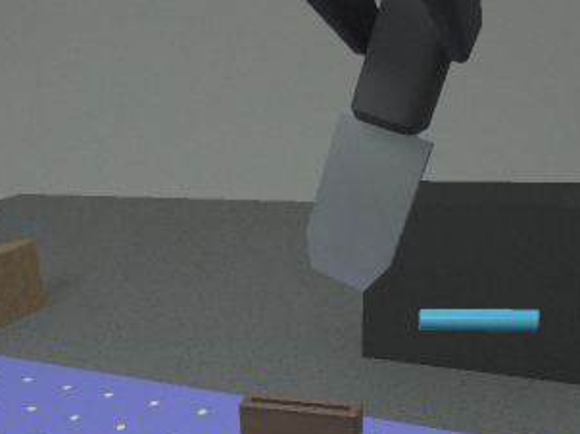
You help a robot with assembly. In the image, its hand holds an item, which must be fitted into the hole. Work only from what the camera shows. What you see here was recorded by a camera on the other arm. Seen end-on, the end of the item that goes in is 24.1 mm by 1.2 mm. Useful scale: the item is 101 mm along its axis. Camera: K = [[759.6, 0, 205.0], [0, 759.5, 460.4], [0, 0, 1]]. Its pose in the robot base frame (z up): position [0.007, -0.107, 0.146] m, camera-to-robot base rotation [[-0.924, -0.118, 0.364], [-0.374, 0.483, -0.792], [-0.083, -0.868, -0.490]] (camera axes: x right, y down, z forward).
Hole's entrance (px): (299, 402)
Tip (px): (337, 279)
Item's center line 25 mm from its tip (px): (369, 177)
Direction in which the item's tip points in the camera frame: [-0.21, 0.82, 0.54]
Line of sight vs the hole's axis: 65°
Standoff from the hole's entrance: 28.2 mm
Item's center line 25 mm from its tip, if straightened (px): (337, 174)
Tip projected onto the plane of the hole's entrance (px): (337, 382)
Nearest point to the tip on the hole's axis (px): (297, 296)
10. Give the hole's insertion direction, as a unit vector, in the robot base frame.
[0.00, 0.00, -1.00]
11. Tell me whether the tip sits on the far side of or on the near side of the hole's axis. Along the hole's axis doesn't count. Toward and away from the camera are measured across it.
Far side
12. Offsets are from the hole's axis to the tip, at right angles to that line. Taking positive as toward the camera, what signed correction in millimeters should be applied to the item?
+12.5 mm
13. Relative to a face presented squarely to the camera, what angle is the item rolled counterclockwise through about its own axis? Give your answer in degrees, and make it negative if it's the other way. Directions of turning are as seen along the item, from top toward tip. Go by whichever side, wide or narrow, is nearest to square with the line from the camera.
-25
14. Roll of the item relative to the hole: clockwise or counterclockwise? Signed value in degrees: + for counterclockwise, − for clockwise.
-17
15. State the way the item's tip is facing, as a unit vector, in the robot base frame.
[0.29, 0.05, -0.96]
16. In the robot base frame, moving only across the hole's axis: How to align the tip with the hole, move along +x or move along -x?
+x
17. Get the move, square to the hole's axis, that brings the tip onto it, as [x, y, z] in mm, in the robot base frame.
[6.2, 14.5, 0.0]
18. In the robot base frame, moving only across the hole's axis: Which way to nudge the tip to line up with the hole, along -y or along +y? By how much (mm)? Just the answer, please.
+y, 14.5 mm
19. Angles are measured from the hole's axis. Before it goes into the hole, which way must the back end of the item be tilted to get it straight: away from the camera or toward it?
The back end must be tilted 2° away from the camera.
